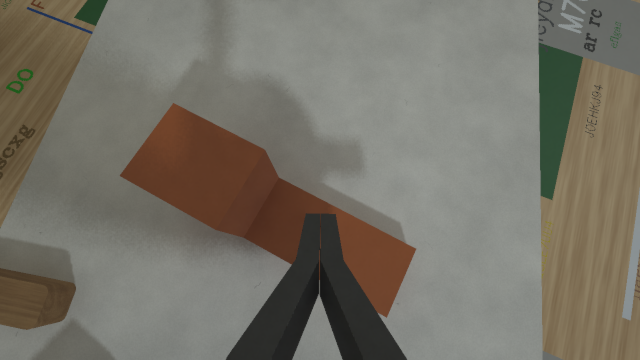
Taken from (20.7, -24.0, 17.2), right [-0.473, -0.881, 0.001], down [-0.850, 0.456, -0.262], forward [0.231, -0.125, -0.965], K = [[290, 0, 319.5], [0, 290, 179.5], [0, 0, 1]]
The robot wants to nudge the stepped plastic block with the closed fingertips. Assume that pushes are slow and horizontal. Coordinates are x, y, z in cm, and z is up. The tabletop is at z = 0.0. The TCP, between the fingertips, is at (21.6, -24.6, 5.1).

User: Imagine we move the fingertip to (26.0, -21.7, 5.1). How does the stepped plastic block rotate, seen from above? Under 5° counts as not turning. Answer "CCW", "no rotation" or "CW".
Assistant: no rotation

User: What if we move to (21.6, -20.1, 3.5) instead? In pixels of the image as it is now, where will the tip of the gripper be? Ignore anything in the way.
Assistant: (232, 282)

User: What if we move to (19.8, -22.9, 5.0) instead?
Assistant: (305, 294)

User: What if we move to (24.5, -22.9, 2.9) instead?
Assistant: (264, 201)

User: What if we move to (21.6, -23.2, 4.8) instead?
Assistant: (291, 247)

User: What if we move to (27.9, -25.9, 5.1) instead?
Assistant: (282, 99)

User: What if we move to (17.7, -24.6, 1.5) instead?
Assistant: (356, 307)

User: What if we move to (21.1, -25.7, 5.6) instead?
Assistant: (352, 228)
